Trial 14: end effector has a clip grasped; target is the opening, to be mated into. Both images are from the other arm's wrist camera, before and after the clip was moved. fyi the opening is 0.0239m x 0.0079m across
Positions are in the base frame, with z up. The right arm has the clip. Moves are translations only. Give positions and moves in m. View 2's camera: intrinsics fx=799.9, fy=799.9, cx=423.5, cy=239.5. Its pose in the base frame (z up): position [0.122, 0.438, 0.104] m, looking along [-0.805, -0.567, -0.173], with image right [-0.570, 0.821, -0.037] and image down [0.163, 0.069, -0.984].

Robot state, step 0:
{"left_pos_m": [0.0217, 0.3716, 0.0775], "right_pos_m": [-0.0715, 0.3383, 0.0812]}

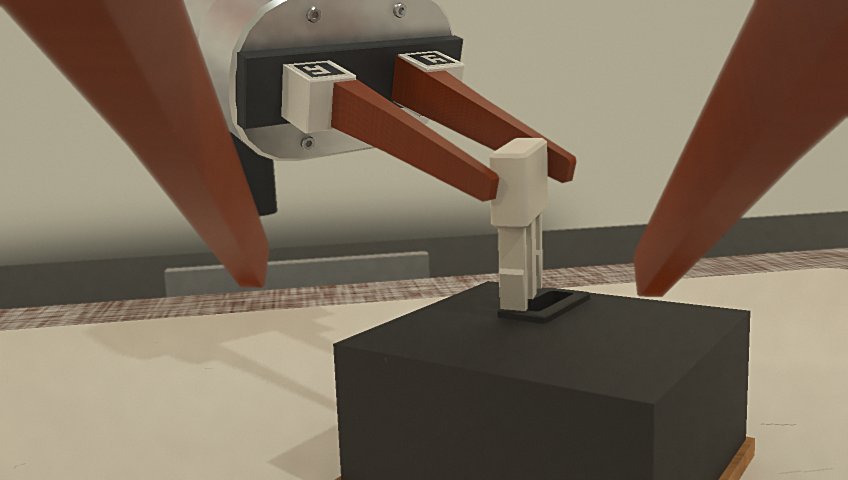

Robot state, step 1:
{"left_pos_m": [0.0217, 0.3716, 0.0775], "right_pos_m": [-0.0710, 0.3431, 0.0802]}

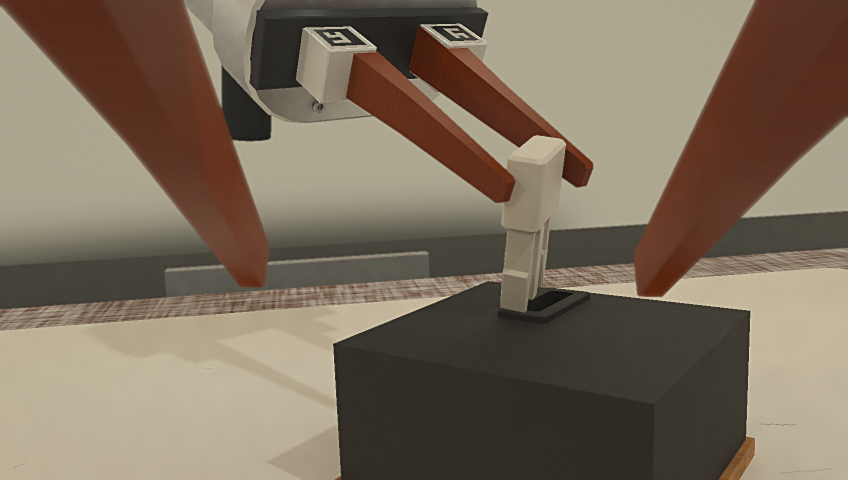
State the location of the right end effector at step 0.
[-0.0715, 0.3383, 0.0812]
